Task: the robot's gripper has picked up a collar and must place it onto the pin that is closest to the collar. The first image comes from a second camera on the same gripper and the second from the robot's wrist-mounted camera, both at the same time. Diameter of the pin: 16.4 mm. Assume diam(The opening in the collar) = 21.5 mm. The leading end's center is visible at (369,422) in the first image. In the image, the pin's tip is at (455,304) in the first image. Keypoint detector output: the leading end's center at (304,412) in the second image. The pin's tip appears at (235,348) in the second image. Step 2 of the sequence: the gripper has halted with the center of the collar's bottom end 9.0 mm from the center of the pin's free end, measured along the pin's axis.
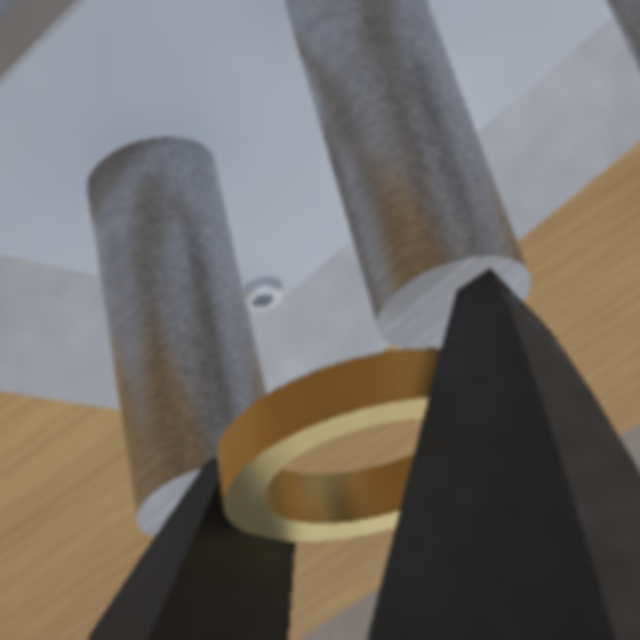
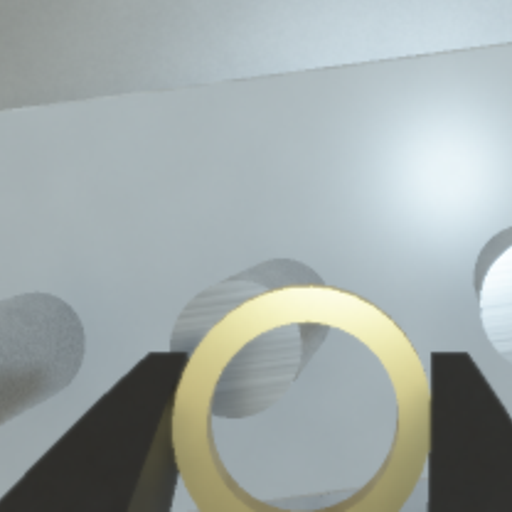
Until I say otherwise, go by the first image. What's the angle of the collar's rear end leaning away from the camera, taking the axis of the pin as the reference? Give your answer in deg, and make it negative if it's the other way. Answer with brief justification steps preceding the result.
Leading end at (369,422)
10 mm back along its center line: (388,524)
If it were straight, that would be at (395,520)
The difference has a component of 1.3 px further from the camera
At about 4.35 px/mm, that's 1.3 / 4.35 = 0.3 mm
Its rear end leans asin(0.3 / 10) = 2° that way, so its leading end points nearer to the camera
=> 2
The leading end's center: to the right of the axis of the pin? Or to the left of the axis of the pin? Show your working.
Leading end at (369,422), pin at (455,304)
Gap along the axis ≈ 9.0 mm
Pushed straight on, it lands at (346,340)
Its miss has a component of 114.0 px to the left
Scale that way ≈ 9.99 px/mm
Offset = 114.0 / 9.99 = 11.4 mm
=> left
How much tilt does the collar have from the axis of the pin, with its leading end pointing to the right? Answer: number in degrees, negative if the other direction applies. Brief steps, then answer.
Leading end at (369,422)
10 mm back along its center line: (388,524)
If it were straight, that would be at (395,520)
The difference has a component of 7.7 px to the left
At about 11.04 px/mm, that's 7.7 / 11.04 = 0.7 mm
Its rear end leans asin(0.7 / 10) = 4° that way, so its leading end points to the right
=> 4
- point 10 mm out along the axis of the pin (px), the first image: (483,392)
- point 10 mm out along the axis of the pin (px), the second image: (221,360)
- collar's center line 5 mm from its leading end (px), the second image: (303,420)
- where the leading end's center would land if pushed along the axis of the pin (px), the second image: (312,399)
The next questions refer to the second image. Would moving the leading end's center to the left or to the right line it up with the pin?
left
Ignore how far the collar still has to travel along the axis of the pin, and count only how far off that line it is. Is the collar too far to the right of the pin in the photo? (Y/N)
Y
